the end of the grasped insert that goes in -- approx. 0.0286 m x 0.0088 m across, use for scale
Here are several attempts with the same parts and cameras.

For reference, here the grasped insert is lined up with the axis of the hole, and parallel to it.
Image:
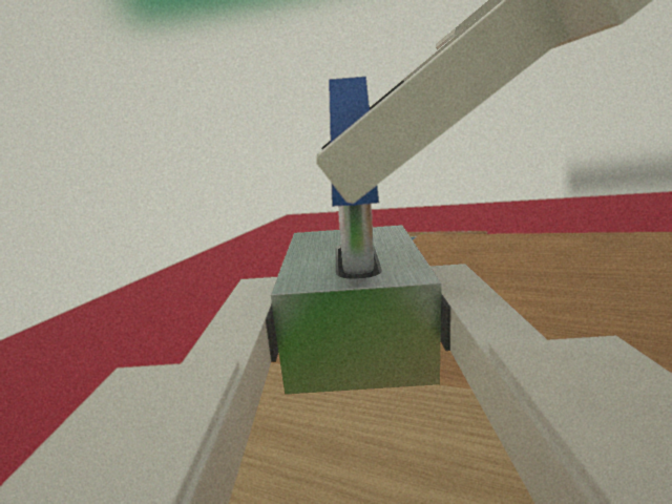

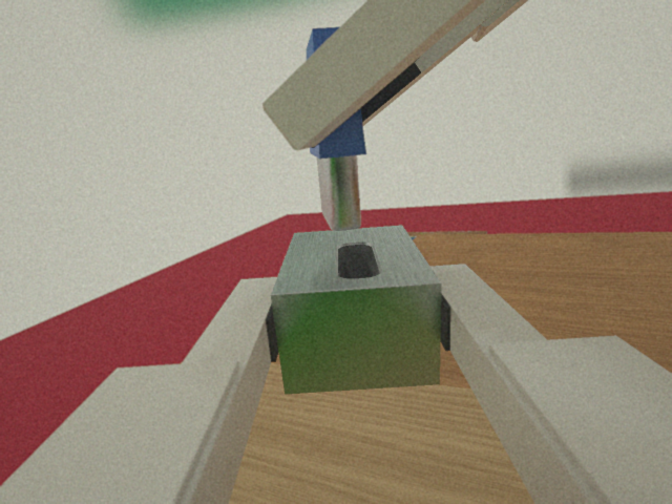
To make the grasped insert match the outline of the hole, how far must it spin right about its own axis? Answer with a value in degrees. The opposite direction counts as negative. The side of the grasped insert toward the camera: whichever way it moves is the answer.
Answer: -8

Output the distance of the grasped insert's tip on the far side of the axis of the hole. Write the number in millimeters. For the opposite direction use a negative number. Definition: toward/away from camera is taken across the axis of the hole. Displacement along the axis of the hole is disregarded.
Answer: 3.5

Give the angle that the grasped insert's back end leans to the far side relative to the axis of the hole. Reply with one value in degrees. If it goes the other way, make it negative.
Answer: 1

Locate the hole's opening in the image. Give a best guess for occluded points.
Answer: (356,258)

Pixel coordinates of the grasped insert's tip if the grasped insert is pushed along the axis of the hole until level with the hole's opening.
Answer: (342,255)

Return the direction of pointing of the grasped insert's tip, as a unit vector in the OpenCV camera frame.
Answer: [0.08, 0.95, 0.31]

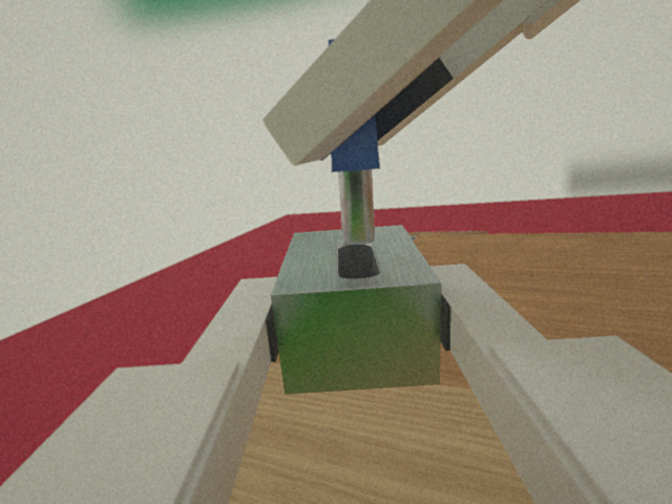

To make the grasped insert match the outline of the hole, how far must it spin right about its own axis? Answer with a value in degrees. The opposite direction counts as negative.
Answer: 0

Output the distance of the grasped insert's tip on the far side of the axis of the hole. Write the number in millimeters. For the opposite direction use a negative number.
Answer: 0.2

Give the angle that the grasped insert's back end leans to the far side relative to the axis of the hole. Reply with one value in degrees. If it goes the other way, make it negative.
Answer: 0

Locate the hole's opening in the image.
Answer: (356,258)

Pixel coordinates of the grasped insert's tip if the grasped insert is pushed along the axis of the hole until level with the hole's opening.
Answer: (358,257)

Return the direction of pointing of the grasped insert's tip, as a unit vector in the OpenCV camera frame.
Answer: [0.07, 0.95, 0.31]
